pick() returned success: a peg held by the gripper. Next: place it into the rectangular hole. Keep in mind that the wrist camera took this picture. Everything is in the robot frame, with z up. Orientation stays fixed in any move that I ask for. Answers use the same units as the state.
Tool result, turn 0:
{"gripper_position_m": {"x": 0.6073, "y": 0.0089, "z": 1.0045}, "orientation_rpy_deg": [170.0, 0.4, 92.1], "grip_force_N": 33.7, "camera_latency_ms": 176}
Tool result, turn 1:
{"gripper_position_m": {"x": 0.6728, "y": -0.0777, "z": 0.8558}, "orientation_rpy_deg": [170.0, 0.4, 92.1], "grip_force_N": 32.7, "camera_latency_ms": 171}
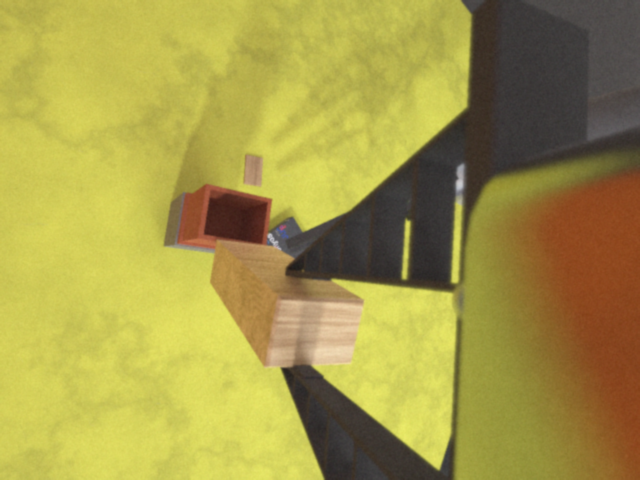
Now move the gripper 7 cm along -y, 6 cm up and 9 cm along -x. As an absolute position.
{"x": 0.5828, "y": -0.1477, "z": 0.9158}
